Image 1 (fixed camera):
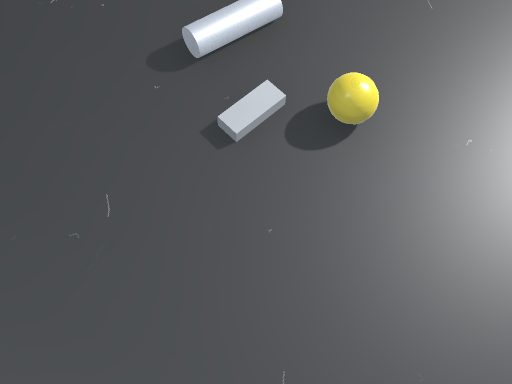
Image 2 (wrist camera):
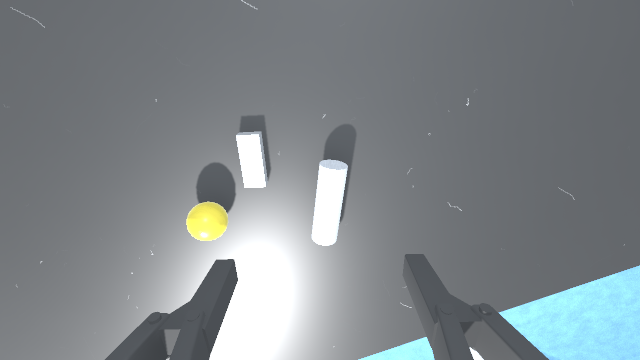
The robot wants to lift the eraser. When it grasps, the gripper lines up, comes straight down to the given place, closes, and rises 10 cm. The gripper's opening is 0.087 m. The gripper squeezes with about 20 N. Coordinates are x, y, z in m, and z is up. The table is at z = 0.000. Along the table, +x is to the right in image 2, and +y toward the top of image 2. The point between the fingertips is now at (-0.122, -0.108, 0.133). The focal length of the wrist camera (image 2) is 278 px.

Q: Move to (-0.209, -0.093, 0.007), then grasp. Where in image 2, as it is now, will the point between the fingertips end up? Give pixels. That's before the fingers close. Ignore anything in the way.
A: (224, 160)

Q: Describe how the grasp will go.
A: It's held firmly, and lifts cleanly.
